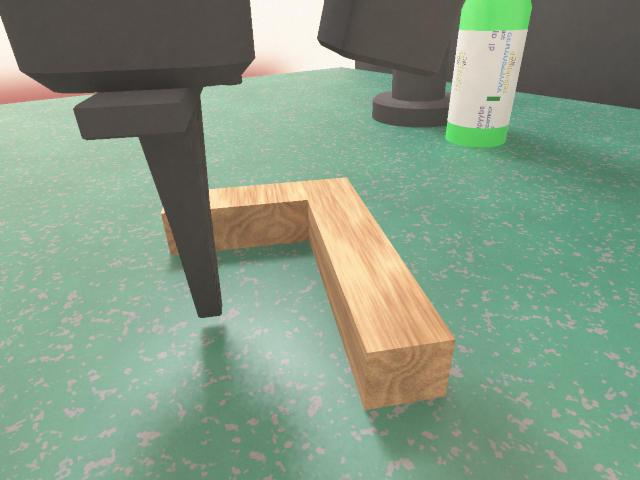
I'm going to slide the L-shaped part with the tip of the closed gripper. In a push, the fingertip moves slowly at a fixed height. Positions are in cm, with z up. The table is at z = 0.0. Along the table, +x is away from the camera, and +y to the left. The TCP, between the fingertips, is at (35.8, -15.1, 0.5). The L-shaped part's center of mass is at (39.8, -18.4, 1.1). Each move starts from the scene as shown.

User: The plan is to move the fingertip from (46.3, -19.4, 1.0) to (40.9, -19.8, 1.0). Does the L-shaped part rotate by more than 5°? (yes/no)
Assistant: yes

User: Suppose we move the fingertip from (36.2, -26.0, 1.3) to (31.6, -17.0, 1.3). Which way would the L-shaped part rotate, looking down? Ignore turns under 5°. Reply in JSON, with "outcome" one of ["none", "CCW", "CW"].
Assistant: {"outcome": "CW"}

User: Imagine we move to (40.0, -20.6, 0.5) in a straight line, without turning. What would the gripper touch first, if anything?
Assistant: The L-shaped part

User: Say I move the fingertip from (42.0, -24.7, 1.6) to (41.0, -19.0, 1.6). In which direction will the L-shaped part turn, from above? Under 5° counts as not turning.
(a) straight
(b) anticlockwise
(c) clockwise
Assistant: b

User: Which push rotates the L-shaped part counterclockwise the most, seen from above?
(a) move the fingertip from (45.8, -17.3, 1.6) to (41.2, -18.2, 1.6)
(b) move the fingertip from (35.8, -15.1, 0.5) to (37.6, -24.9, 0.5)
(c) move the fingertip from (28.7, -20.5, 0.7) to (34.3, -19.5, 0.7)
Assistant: (b)

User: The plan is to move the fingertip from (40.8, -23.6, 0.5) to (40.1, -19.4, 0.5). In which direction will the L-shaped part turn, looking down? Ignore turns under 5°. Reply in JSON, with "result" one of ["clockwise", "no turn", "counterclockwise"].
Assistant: {"result": "no turn"}
